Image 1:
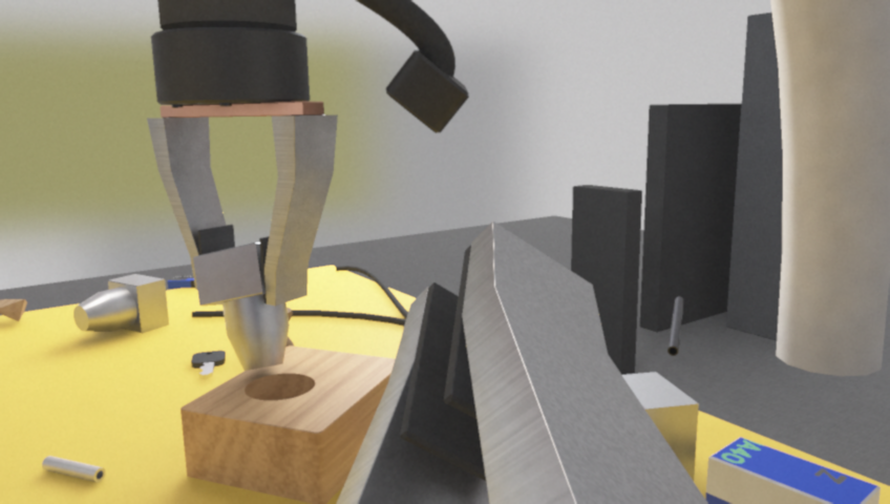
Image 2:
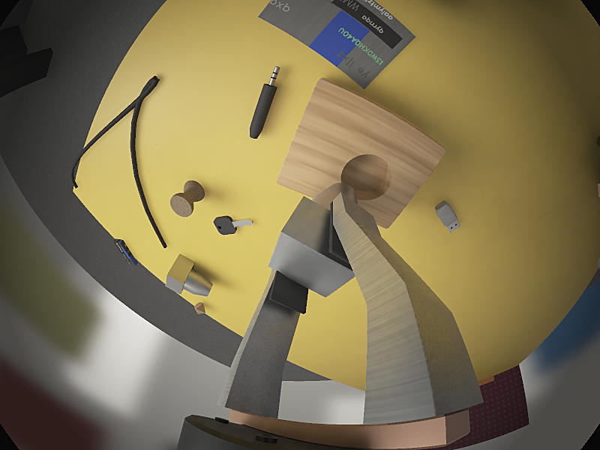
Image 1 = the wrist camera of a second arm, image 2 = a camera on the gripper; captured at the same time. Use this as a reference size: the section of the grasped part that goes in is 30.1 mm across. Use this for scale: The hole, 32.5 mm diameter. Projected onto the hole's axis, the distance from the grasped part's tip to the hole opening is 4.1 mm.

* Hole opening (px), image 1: (280, 386)
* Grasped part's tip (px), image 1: (263, 367)
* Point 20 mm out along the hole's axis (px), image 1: (277, 345)
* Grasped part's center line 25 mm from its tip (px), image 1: (256, 316)
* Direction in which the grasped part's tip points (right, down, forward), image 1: [0.17, 0.98, -0.10]
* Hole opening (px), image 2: (366, 178)
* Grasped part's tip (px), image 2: (342, 195)
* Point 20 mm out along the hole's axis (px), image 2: (371, 195)
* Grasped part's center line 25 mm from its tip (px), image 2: (329, 222)
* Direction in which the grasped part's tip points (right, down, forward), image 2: [0.41, -0.69, 0.60]
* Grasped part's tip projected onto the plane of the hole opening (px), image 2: (342, 191)
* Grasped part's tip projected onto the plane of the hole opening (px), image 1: (264, 375)
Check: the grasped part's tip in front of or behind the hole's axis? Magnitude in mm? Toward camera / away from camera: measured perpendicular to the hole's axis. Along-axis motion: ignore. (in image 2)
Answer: 7 mm behind
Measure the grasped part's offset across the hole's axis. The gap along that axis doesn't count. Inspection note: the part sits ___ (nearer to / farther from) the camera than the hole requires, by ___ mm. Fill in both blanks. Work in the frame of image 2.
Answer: Farther from, 7 mm
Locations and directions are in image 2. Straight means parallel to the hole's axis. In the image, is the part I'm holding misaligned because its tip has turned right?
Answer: Yes
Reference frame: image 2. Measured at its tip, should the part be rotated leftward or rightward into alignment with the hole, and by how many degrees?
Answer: Leftward, 19°
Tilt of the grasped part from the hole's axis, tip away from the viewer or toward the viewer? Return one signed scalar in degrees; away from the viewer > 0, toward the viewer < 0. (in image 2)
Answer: -4
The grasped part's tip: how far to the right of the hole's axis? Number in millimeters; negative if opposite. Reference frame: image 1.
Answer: -7
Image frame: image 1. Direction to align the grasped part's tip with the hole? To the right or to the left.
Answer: Right
